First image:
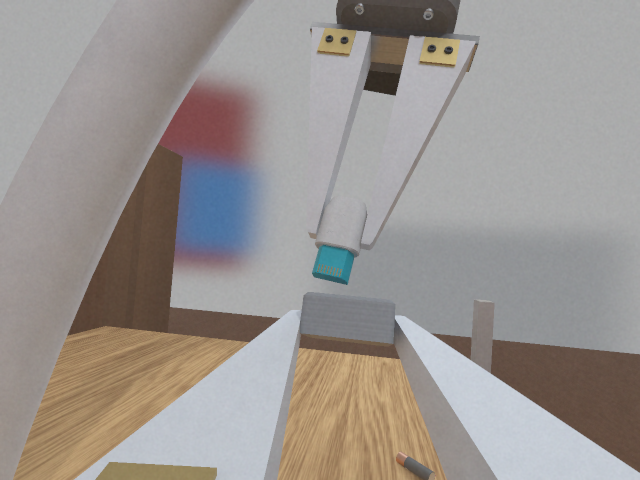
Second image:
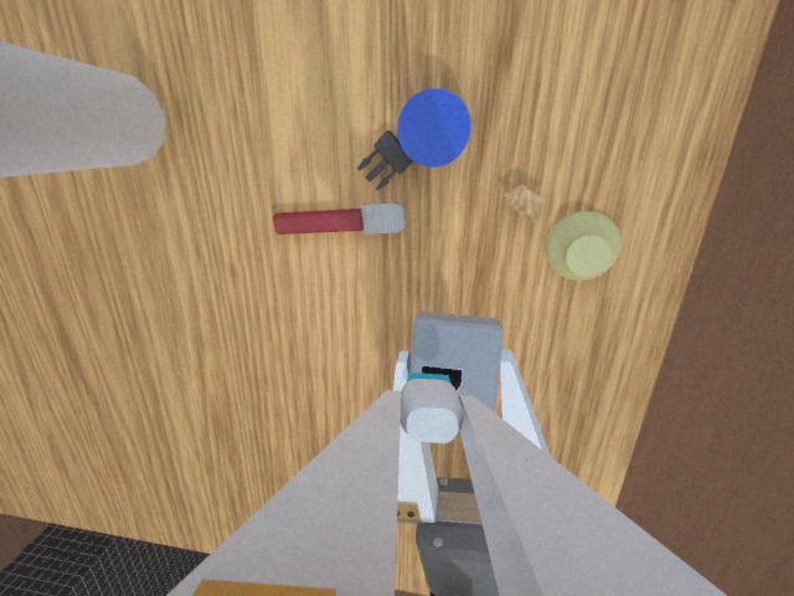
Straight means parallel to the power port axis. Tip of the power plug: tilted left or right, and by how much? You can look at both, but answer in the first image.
Left by 8.1°
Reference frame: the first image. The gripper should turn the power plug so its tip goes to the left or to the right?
So the tip goes to the right.
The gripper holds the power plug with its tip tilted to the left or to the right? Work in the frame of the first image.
The tip is tilted to the left.
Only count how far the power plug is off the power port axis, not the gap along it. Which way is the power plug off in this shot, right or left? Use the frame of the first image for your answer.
It's off to the left.
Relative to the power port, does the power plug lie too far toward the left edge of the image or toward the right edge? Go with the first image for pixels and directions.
It lies too far toward the left edge.
